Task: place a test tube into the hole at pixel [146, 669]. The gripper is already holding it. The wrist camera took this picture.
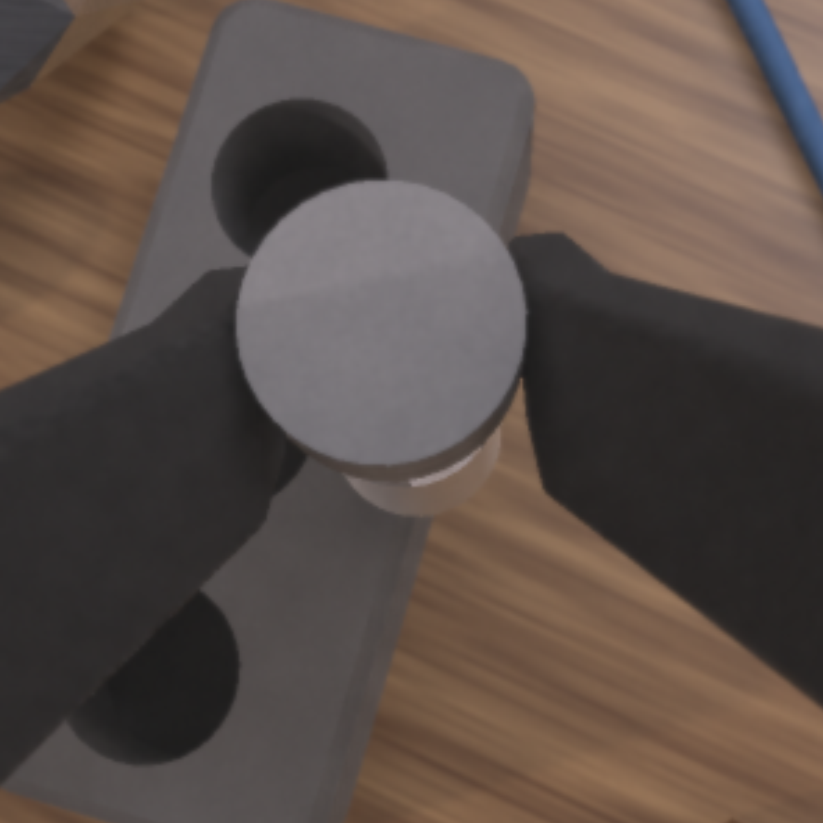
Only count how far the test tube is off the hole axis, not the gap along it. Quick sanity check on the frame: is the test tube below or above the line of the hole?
Above
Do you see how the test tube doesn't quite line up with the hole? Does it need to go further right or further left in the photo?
It needs to go further left.
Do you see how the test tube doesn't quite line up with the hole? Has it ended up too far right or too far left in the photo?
It's ended up too far right.
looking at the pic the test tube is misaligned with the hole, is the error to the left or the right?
to the right
